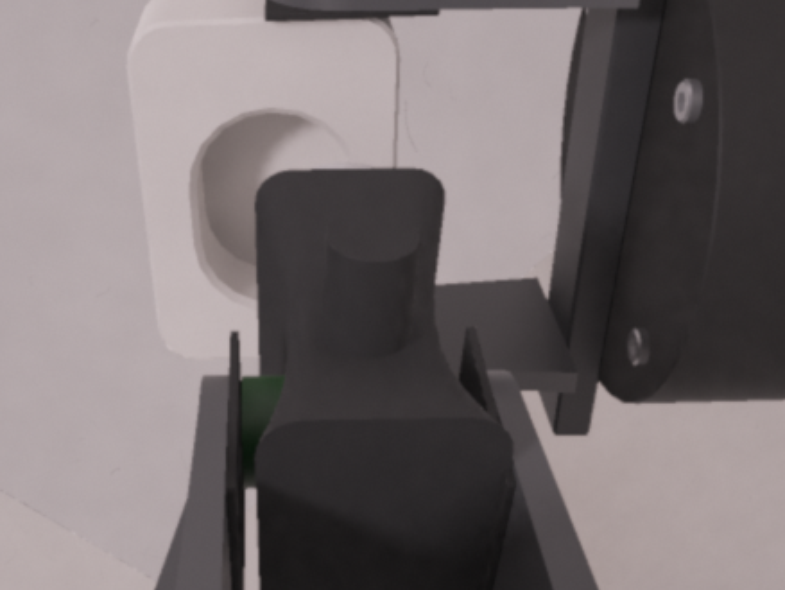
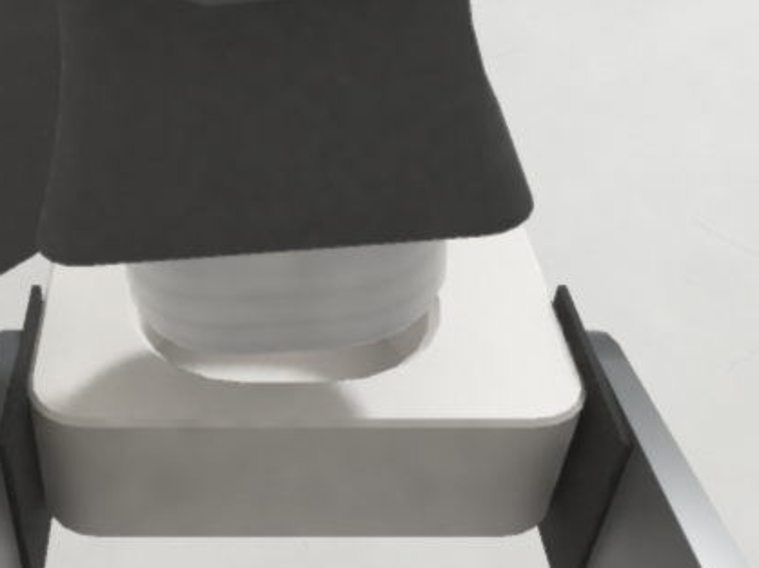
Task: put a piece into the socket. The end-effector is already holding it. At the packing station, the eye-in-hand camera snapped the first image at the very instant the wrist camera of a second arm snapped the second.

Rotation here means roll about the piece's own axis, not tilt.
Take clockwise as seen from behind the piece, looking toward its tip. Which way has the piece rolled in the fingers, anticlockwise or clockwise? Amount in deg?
0.0°
